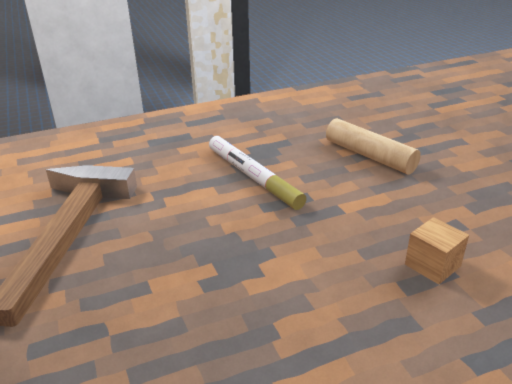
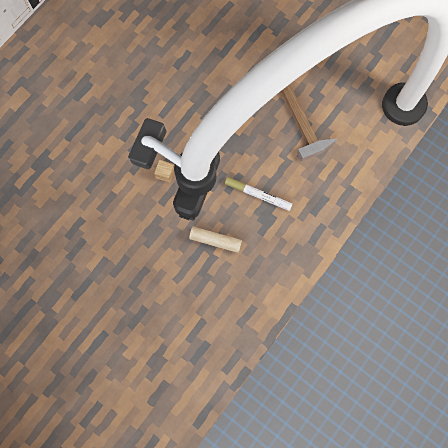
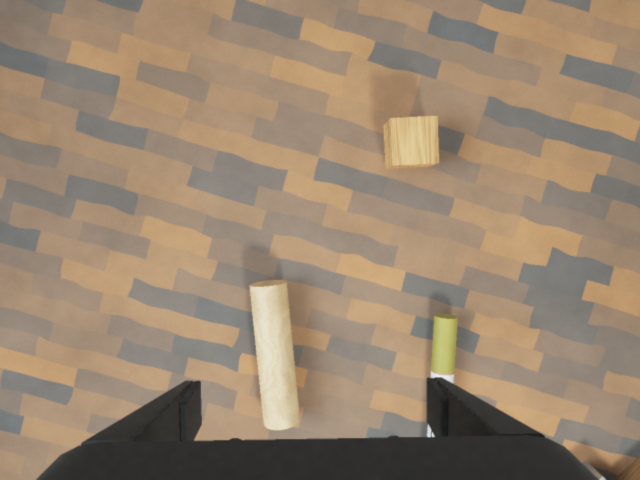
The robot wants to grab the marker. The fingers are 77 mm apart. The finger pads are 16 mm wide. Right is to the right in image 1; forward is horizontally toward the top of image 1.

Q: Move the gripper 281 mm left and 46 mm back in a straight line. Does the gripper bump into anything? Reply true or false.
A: false
